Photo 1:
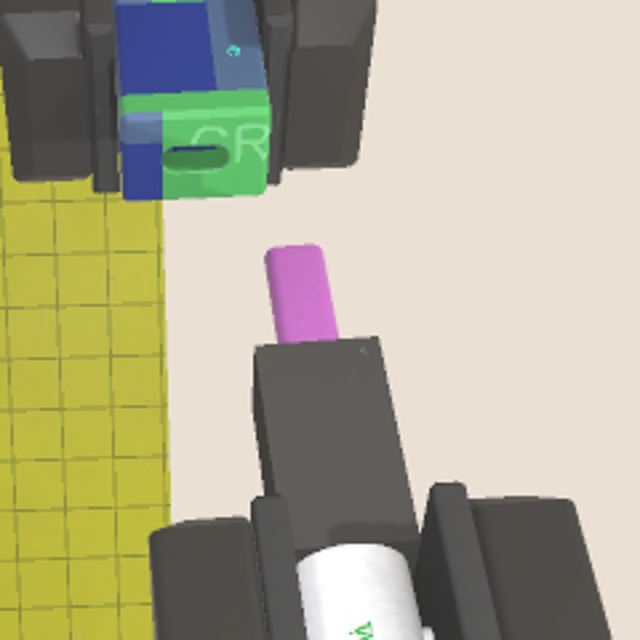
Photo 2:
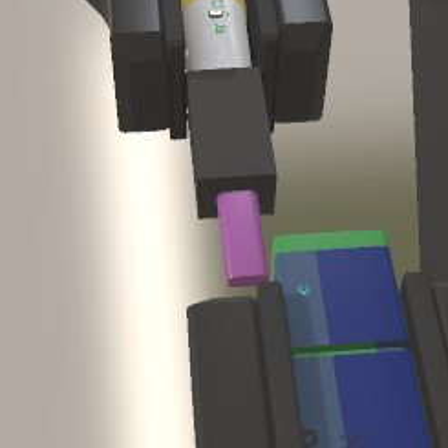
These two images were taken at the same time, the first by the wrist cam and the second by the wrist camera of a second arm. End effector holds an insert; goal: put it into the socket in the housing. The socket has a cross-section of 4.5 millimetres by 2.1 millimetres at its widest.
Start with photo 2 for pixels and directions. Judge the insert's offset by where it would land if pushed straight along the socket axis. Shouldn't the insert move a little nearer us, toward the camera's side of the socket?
Yes
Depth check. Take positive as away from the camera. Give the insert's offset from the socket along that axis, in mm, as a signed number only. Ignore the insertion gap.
+5.6
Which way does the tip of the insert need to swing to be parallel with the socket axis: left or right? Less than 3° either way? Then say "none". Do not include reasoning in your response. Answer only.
none
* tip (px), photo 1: x=293, y=254
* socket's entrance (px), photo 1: x=195, y=159
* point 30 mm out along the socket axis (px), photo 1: x=234, y=523
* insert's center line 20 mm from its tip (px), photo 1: x=333, y=485
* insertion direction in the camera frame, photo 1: [-0.05, -0.82, 0.57]
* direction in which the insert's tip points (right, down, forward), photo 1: [-0.07, -0.83, 0.56]
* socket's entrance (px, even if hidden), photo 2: x=326, y=256
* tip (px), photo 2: x=248, y=281
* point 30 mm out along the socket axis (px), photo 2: x=288, y=32
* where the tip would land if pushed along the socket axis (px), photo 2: x=250, y=303
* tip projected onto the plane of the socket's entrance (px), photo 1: x=289, y=227
